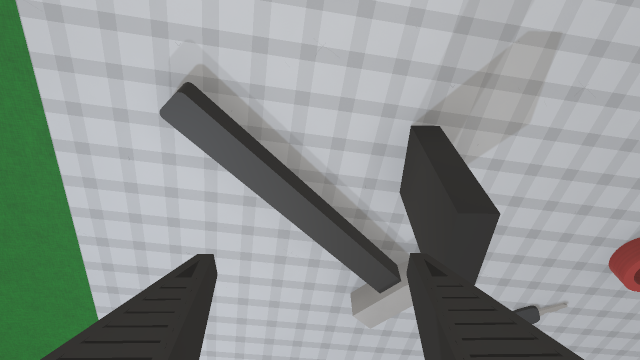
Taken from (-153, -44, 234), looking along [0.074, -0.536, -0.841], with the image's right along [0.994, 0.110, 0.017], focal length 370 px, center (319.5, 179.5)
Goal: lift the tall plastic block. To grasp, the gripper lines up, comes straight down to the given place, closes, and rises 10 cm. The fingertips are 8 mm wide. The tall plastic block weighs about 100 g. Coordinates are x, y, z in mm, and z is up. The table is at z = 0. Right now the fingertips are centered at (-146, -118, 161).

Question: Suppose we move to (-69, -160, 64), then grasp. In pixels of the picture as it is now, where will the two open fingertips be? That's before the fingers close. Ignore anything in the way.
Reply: (392, 200) and (484, 200)

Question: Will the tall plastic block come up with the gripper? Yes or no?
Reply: Yes
